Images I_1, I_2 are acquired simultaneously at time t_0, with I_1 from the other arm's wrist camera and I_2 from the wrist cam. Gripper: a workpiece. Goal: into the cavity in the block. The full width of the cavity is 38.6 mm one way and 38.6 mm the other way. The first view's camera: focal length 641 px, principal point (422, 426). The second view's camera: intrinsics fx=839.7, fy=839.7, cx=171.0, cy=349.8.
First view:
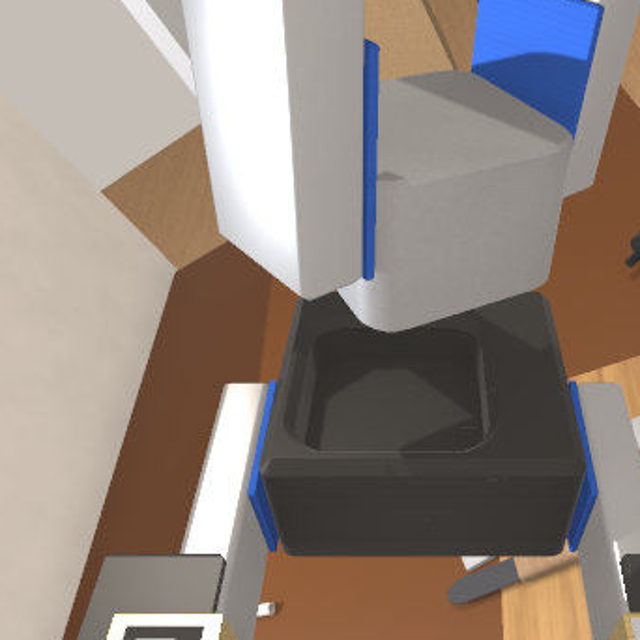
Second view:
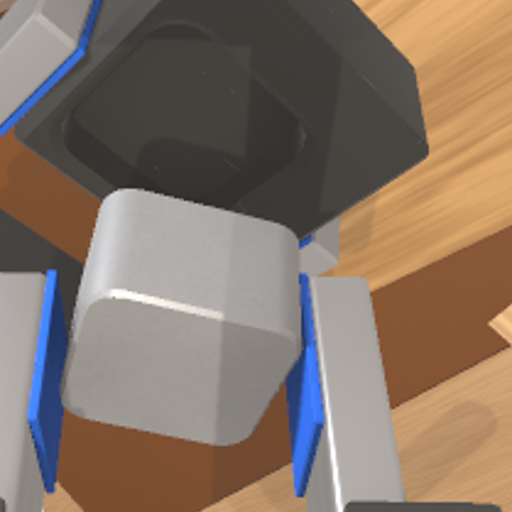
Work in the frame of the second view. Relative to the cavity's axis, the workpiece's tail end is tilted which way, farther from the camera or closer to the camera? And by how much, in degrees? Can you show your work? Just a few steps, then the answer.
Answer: If it were straight, the workpiece would be seen about 45° from end-on
It's seen about 46° from end-on
Its tail end leans 46 - 45 = 1° farther from the camera, so its leading end points closer to the camera
=> farther, 1 degree
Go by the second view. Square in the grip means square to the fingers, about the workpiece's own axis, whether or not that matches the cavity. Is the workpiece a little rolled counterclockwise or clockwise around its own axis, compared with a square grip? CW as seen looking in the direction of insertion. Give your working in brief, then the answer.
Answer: Across its leading end, its midline runs from (92, 252) to (270, 293)
Square in the fingers, that would run from (91, 268) to (275, 278)
So it's rolled about 14° clockwise
=> clockwise
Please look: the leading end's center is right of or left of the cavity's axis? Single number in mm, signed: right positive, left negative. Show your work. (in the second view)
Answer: Leading end at (183, 273), cavity at (180, 144)
Gap along the axis ≈ 29.5 mm
Pushed straight in, it lands at (194, 168)
Its miss has a component of 16.1 px right
Scale that way ≈ 5.05 px/mm
Offset = 16.1 / 5.05 = 3.2 mm
=> 3.2
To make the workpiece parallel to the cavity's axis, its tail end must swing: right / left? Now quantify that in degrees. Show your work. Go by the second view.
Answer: Leading end at (183, 273)
20 mm back along its center line: (174, 361)
If it were straight, that would be at (173, 360)
The difference has a component of 1.4 px right
At about 6.11 px/mm, that's 1.4 / 6.11 = 0.2 mm
Its tail end leans asin(0.2 / 20) = 1° that way, so its leading end points left
=> left, 1 degree
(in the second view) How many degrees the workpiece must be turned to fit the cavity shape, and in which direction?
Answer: 28° clockwise
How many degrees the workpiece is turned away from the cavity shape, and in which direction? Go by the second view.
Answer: 28° counterclockwise
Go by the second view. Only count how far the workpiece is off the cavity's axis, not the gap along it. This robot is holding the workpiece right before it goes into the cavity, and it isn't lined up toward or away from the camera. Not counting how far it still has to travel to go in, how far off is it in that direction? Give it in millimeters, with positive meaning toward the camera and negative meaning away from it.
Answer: -5.6 mm
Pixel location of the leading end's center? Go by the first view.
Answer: (422, 259)
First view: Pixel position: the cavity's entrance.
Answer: (393, 376)
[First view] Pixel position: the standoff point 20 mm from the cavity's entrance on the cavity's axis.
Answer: (390, 296)
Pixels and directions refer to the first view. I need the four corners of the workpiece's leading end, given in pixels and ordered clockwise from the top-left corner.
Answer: (298, 237), (456, 198), (555, 282), (376, 339)
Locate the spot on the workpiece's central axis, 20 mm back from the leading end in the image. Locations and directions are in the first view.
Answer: (424, 142)
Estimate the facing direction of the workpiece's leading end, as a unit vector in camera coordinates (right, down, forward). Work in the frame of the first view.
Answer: [-0.01, 0.69, 0.72]
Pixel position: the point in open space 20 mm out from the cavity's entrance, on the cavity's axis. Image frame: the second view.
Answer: (172, 212)
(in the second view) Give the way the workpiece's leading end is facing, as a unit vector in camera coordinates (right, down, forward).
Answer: [0.07, -0.78, 0.63]
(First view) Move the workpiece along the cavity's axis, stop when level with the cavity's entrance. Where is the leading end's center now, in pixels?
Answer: (422, 384)
